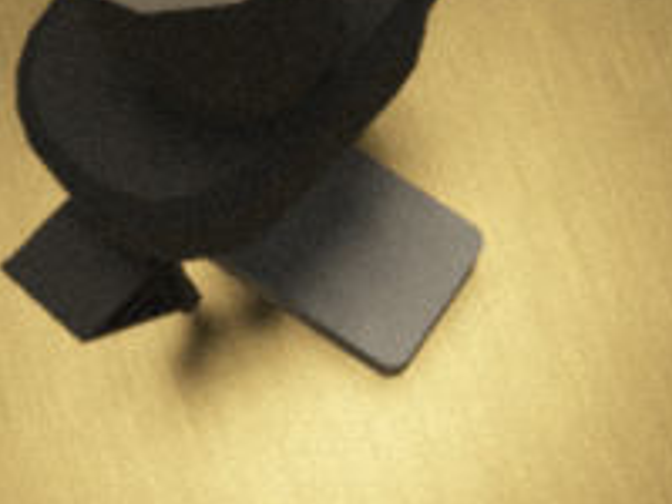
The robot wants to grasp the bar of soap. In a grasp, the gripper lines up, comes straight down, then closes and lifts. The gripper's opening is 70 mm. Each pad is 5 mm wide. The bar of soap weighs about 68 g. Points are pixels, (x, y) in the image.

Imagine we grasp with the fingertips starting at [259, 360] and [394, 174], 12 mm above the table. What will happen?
It's held firmly, and lifts cleanly.
